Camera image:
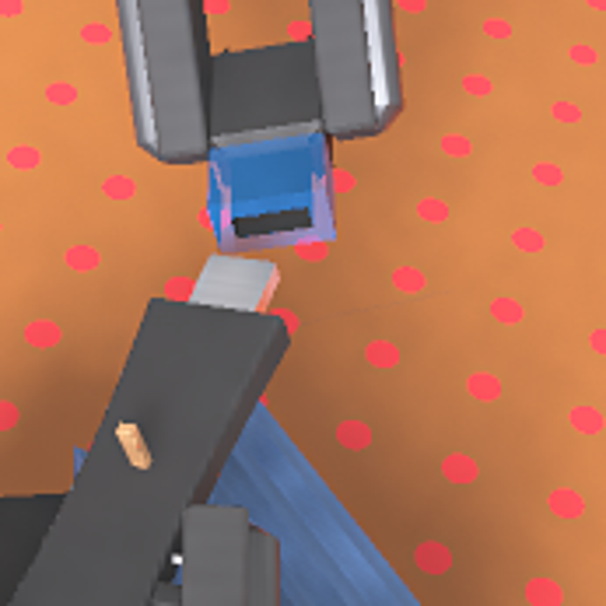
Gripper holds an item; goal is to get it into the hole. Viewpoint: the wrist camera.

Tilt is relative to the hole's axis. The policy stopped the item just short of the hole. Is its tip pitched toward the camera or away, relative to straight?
Its tip is pitched toward the camera.
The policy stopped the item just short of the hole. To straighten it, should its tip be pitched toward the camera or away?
Its tip should be pitched away from the camera.
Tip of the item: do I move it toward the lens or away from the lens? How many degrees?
Away from the lens, 5°
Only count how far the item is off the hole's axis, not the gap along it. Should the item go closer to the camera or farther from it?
Farther
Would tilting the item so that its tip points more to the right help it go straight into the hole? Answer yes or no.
no
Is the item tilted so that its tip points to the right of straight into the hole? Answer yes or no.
yes
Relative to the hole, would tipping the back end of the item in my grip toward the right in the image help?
Yes
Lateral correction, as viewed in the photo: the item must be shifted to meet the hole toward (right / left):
Right
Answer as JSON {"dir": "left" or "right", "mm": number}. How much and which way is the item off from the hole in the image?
{"dir": "left", "mm": 2.5}
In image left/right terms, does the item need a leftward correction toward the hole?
No
